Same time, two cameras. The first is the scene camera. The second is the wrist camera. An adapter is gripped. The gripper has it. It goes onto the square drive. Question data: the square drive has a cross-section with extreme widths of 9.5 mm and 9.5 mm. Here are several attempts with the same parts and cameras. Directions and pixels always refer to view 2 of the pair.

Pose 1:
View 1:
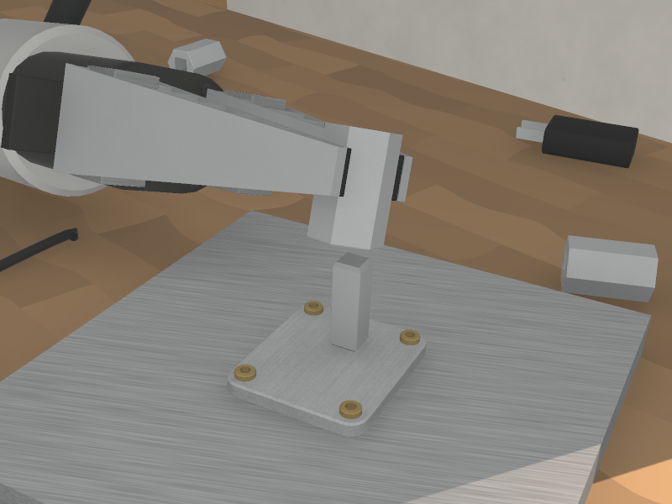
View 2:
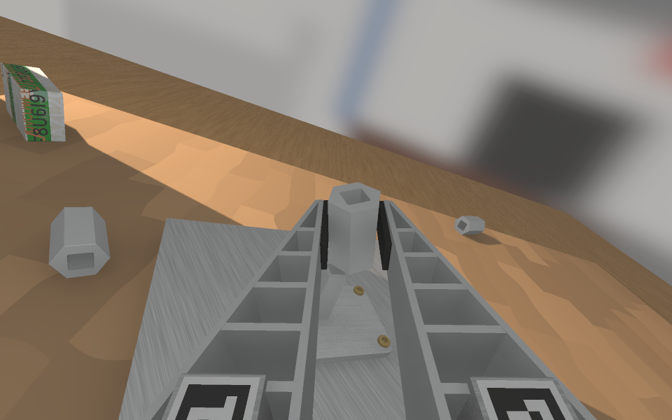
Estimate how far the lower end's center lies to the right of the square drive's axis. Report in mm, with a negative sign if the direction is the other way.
4.6
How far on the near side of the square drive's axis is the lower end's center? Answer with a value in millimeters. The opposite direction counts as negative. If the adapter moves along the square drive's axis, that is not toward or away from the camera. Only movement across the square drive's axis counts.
-2.6
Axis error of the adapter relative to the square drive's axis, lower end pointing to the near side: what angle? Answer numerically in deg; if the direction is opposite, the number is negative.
-13.8
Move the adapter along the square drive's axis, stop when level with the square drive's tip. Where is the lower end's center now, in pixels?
(346, 270)
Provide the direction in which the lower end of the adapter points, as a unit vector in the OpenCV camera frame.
[0.00, 0.81, 0.59]

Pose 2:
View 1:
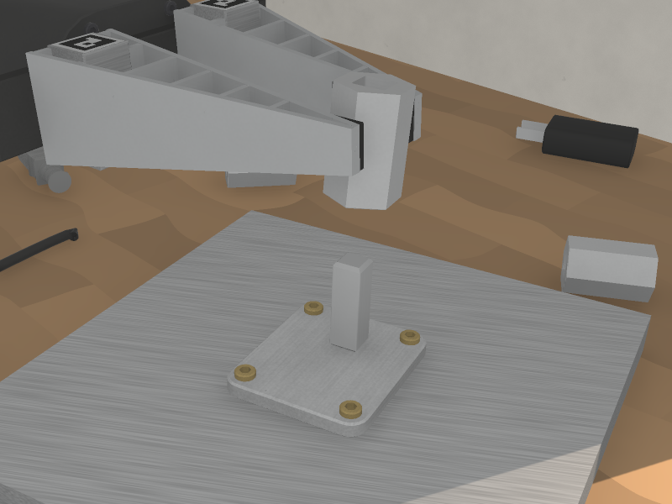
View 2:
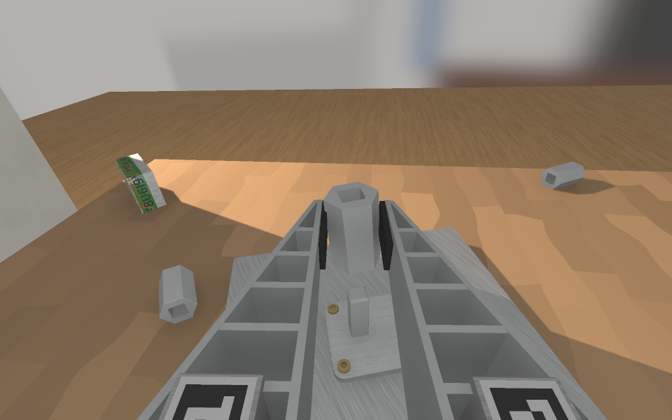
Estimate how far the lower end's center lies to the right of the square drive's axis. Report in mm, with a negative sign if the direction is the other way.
-0.3
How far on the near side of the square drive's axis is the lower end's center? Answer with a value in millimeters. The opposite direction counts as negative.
-1.7
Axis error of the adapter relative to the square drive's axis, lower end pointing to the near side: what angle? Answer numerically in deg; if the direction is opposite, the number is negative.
1.6
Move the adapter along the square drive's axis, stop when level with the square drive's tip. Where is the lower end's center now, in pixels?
(357, 290)
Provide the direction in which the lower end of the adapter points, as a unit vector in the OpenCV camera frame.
[0.10, 0.84, 0.54]
